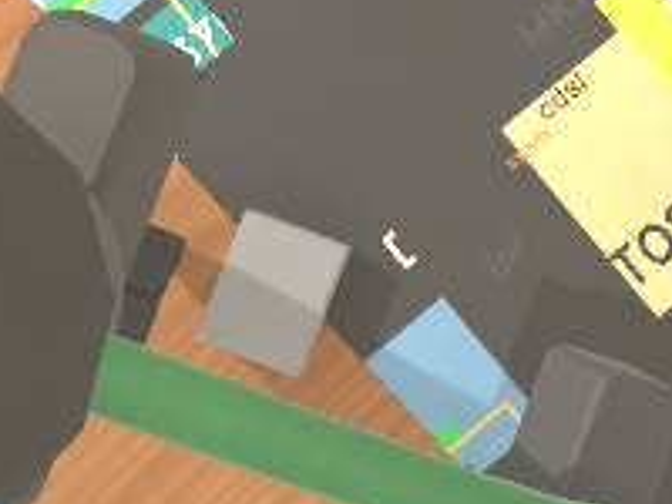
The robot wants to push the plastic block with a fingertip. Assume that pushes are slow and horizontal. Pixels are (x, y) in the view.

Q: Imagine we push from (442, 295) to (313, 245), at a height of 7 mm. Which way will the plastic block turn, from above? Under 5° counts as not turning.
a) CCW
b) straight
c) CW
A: a
